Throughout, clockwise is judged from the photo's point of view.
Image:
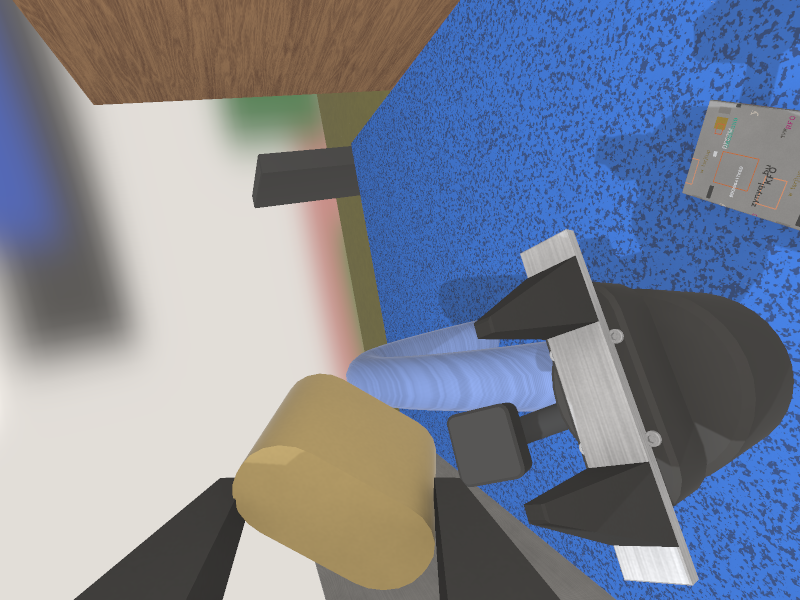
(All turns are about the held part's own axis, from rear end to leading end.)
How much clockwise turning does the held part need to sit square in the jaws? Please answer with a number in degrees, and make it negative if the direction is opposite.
-31

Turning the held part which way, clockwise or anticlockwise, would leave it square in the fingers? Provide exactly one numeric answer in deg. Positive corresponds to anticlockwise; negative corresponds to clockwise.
31
